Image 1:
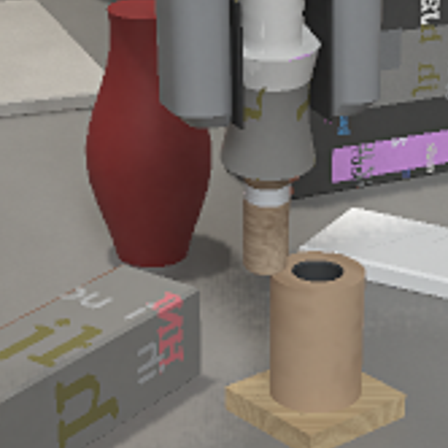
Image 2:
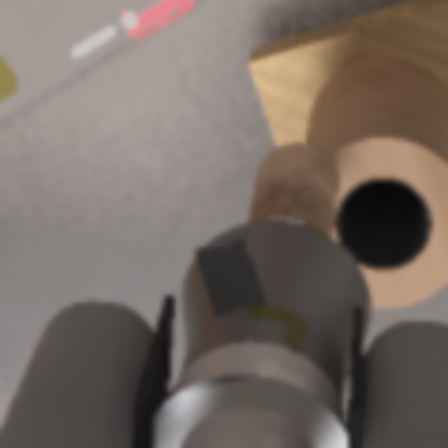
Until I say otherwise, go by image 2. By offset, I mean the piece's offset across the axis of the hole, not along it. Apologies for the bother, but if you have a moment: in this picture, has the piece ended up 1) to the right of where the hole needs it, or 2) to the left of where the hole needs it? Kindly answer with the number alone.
2
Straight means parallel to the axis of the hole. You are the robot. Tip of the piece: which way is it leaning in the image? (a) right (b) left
a
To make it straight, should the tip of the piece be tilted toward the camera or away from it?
The tip should be tilted 8° away from the camera.
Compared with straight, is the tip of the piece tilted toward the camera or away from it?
The tip is tilted 8° toward the camera.
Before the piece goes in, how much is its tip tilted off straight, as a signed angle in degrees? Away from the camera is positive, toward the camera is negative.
-8°
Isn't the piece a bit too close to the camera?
Yes
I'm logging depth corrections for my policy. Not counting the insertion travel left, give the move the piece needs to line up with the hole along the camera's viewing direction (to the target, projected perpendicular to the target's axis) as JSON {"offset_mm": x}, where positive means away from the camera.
{"offset_mm": 3}
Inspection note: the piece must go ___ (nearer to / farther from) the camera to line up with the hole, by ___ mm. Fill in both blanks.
Farther from, 3 mm
